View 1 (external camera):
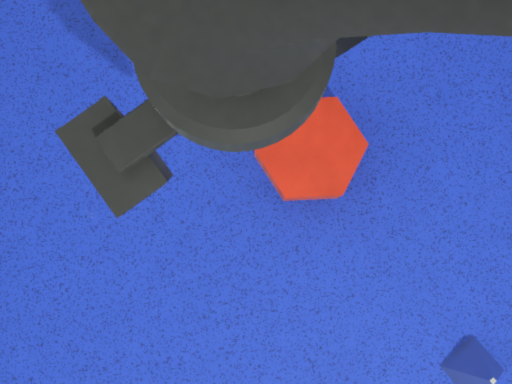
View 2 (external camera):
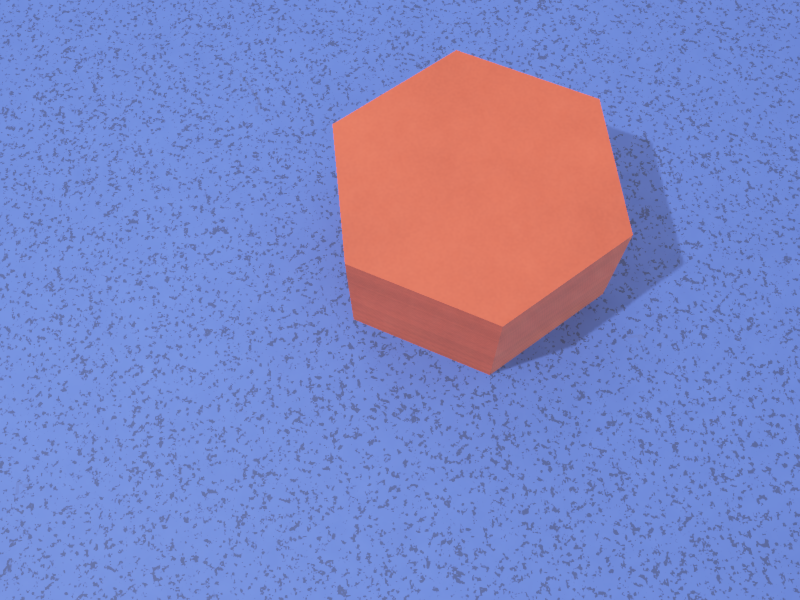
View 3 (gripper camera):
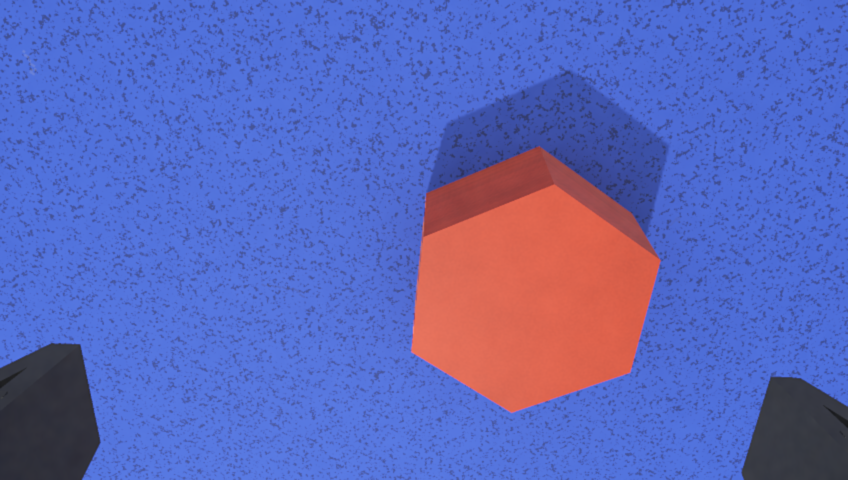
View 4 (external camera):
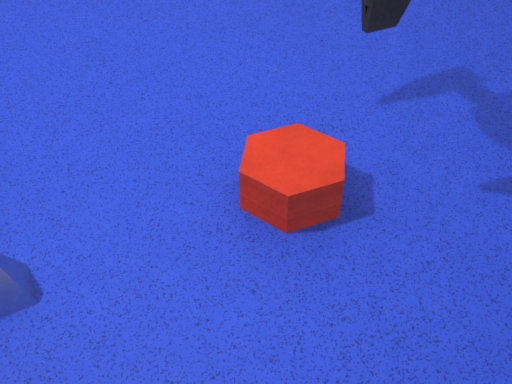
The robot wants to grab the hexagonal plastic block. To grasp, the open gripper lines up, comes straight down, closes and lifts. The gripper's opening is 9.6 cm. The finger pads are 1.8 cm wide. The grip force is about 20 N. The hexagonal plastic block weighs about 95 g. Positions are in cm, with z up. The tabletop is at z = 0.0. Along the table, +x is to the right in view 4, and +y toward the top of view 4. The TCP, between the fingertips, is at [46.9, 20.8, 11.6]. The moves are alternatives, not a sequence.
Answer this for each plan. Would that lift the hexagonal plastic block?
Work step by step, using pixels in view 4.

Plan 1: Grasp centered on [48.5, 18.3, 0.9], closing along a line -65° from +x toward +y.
Open fingertips: [305, 130] and [383, 213]
Their height above the table: 0.9 cm
Way in: clear.
The fingers overlap it by 2.2 cm from their tips.
They only catch its edge, so the first finger pushes it aside.
Answer: No

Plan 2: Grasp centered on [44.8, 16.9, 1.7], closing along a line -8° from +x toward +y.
Open fingertips: [212, 167] and [362, 179]
Their height above the table: 1.7 cm
Way in: clear.
The fingers overlap it by 1.4 cm from their tips.
Width at the pads: 6.2 cm
Once gripped, the pads press on it head-on.
Weight: about 95 g
Center of mass: [292, 175], 0.0 cm horizontally from the middle of where it's gripped
The pads can hold that.
Answer: Yes

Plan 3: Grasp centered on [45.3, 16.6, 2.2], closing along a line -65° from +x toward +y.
Open fingertips: [262, 130] and [336, 219]
Their height above the table: 2.2 cm
Way in: clear.
The fingers overlap it by 1.0 cm from their tips.
Width at the pads: 6.3 cm
Once gripped, the pads press on it head-on.
Weight: about 95 g
Center of mass: [292, 175], 0.1 cm horizontally from the middle of where it's gripped
The pads can hold that.
Answer: Yes
